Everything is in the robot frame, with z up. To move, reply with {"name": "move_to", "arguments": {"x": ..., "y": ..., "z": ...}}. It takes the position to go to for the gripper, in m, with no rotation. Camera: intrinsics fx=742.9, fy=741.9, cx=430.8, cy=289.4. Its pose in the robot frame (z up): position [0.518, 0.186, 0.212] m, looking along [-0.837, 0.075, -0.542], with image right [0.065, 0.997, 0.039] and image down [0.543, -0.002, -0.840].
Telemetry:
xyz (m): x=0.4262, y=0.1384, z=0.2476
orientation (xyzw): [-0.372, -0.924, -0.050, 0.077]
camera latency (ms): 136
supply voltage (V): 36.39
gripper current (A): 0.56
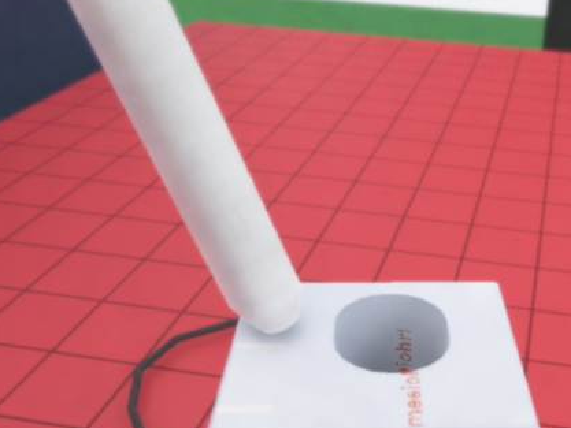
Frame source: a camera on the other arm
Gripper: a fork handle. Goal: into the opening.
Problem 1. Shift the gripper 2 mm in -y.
{"name": "move_to", "arguments": {"x": 0.4262, "y": 0.1364, "z": 0.2476}}
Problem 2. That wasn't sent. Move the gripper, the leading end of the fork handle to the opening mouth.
{"name": "move_to", "arguments": {"x": 0.4269, "y": 0.1540, "z": 0.2463}}
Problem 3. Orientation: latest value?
[-0.372, -0.924, -0.050, 0.077]
